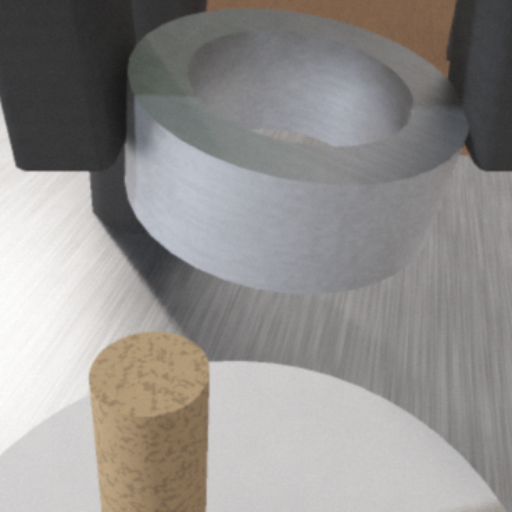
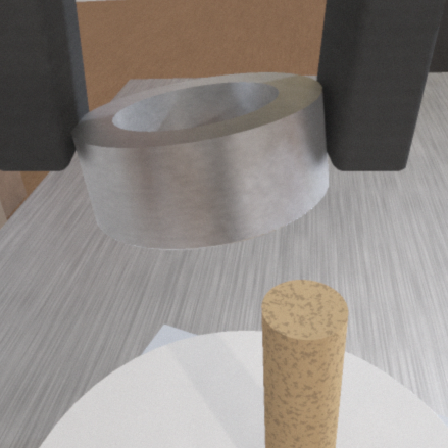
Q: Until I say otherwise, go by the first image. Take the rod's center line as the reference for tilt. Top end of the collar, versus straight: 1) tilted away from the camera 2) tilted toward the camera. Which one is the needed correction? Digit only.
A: 1

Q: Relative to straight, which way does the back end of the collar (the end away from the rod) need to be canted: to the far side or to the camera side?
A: Far side

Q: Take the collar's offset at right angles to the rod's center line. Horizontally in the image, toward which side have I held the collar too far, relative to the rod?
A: The right.

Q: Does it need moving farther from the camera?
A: No.

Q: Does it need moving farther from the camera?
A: No.

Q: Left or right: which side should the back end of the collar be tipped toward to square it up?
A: Left

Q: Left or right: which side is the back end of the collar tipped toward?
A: Right
